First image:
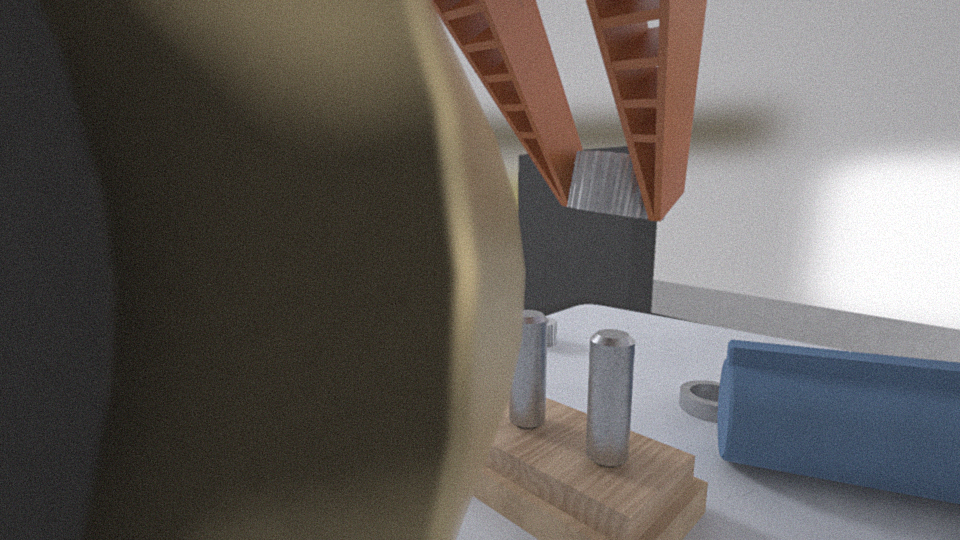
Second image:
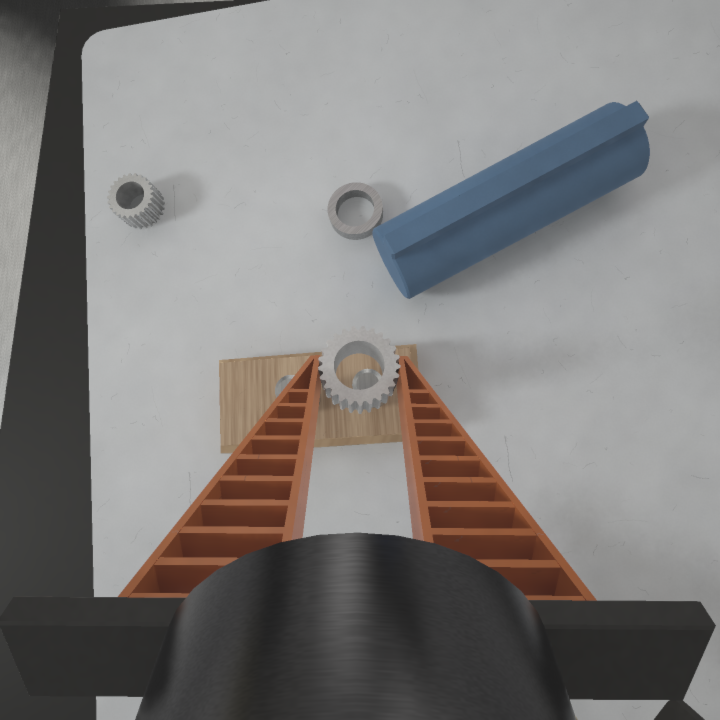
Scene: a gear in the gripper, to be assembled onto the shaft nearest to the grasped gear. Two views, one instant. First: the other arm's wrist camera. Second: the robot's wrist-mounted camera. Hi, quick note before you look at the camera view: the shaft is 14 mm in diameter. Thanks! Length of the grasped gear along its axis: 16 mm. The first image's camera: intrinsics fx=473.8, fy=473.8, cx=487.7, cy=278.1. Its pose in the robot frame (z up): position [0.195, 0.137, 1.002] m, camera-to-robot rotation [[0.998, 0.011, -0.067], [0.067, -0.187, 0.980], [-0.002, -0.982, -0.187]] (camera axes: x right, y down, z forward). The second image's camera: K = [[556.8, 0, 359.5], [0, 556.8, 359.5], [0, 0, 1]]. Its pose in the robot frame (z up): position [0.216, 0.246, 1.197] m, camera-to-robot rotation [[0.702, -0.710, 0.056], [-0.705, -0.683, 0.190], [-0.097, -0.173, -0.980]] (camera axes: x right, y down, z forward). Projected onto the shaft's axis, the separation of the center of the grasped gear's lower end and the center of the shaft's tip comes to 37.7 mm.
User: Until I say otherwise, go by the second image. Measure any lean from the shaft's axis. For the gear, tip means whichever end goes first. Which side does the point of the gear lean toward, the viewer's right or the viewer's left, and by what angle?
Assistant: The viewer's left, 6°
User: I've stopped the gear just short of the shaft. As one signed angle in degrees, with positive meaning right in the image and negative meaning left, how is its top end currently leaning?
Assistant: 6°
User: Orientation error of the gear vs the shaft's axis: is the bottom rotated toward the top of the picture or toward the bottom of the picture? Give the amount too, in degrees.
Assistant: 5° down
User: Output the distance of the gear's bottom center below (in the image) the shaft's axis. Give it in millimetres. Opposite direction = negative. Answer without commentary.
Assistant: 2.1
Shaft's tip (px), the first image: (612, 333)
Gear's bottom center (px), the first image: (614, 213)
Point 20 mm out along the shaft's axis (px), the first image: (615, 271)
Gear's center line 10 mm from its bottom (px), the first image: (620, 179)
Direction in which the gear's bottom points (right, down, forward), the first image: [-0.13, 0.97, 0.20]
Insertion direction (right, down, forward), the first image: [0.00, 0.98, 0.19]
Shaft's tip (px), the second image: (367, 383)
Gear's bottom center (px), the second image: (359, 376)
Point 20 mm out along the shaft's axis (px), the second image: (363, 377)
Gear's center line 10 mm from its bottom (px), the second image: (359, 369)
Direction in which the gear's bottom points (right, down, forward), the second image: [0.00, 0.26, 0.96]
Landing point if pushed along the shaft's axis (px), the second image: (367, 388)
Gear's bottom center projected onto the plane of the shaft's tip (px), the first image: (608, 334)
